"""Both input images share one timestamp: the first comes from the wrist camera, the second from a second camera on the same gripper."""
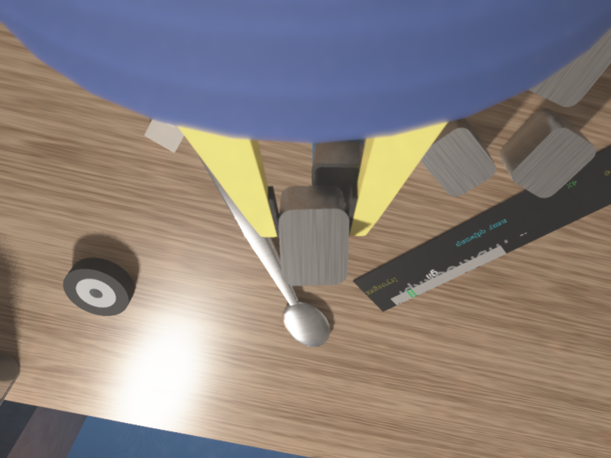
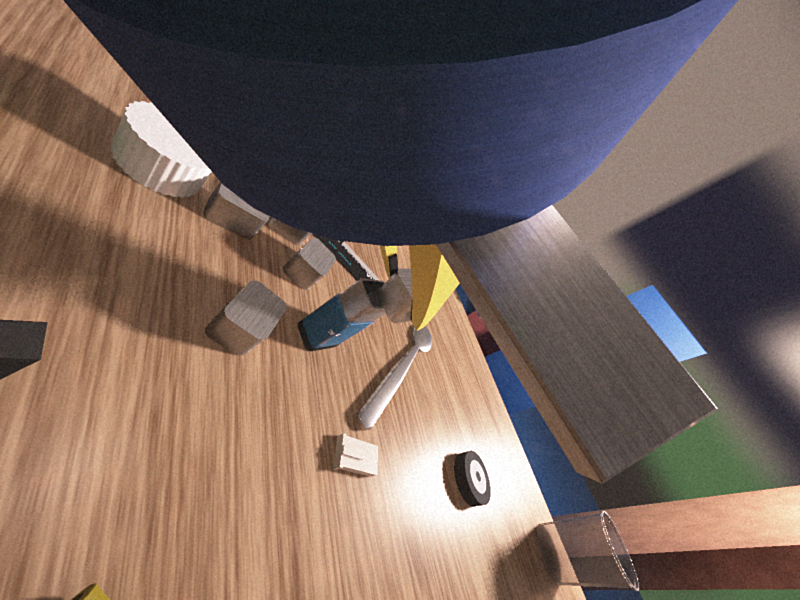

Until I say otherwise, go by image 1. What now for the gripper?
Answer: Tilt the grasped cover's rear end 5 degrees left and 10 degrees to the far side, pivoting on its leading end. Move the grasped cover 8 mm right and 11 mm to the near side. Then slide it straight on.
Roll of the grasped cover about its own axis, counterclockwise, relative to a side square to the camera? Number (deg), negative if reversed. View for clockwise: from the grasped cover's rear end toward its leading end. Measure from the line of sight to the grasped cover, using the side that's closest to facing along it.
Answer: -3
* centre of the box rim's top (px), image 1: (337, 194)
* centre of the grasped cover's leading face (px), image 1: (312, 221)
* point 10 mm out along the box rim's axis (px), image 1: (337, 209)
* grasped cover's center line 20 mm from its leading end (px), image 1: (314, 248)
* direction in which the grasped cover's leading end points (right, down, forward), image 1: [-0.02, -0.46, 0.89]
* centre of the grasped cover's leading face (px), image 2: (398, 305)
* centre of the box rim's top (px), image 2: (378, 293)
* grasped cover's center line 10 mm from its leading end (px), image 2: (409, 295)
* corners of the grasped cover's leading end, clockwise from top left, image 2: (373, 290), (405, 288), (422, 318), (391, 325)
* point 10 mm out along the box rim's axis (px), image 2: (391, 284)
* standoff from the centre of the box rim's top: 3 mm
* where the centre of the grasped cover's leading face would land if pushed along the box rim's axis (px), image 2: (394, 307)
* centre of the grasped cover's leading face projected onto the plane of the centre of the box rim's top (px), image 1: (312, 216)
